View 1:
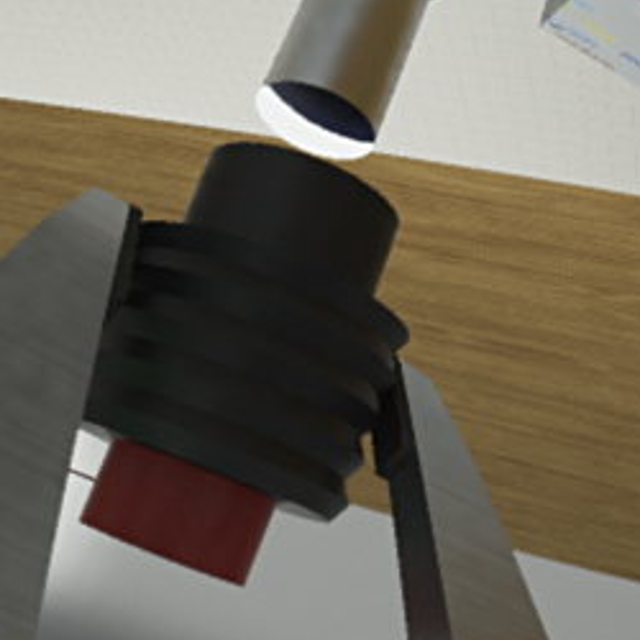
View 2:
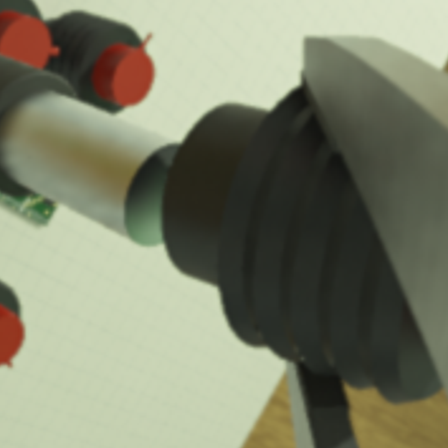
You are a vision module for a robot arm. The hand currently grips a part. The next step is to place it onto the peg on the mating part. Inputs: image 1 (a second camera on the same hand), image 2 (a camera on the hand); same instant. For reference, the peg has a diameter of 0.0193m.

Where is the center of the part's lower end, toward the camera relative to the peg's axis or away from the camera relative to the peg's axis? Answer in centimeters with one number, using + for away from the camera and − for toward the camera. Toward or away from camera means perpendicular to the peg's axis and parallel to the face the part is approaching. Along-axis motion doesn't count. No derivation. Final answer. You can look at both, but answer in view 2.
0.0

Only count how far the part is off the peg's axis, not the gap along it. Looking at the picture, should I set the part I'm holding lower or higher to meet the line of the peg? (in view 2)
lower

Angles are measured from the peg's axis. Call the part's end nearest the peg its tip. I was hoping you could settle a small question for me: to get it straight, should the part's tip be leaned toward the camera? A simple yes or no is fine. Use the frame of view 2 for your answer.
No

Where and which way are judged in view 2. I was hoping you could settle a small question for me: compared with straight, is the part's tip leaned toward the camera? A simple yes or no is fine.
Yes
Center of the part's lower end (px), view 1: (304, 191)
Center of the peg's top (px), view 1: (315, 120)
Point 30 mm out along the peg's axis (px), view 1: (241, 292)
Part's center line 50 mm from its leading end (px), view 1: (180, 506)
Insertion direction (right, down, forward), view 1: [0.38, -0.84, 0.39]
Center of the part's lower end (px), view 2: (217, 191)
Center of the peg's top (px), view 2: (164, 195)
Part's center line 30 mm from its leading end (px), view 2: (375, 239)
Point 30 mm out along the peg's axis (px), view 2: (300, 260)
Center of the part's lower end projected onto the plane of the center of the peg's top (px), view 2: (174, 172)
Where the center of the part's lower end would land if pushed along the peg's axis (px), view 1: (326, 138)

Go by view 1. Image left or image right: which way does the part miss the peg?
Image right

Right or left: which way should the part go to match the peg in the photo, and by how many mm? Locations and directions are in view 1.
Left, 3 mm
